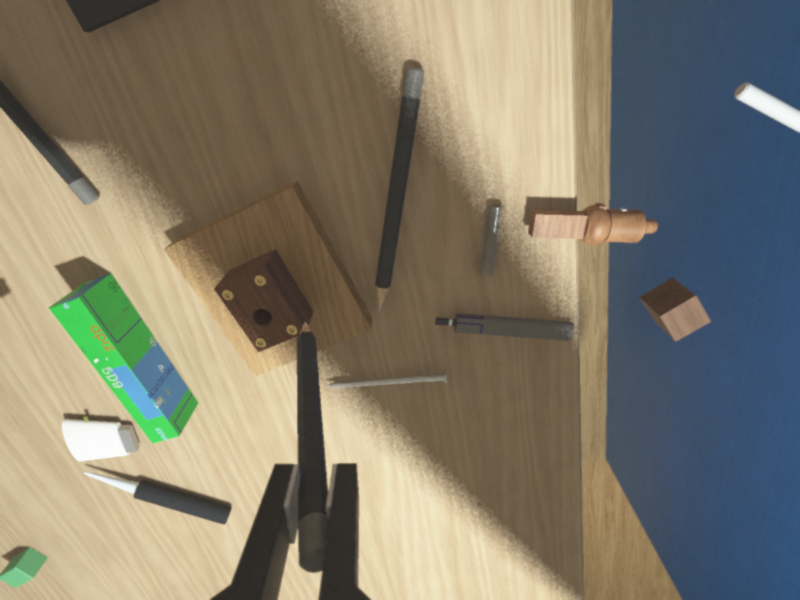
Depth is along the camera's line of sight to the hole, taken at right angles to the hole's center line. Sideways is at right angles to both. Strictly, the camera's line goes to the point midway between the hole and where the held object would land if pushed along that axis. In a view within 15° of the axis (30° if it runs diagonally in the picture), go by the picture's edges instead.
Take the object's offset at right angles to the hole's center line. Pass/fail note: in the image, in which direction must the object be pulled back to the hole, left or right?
Left
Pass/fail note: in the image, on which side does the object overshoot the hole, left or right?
Right
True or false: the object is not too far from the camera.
True
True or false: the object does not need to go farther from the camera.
False
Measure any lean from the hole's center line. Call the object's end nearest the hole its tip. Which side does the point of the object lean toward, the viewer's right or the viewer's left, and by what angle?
The viewer's left, 9.6°
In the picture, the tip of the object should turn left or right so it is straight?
right
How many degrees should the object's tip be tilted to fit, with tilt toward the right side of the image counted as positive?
9.6°
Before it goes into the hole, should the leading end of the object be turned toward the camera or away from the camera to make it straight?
toward
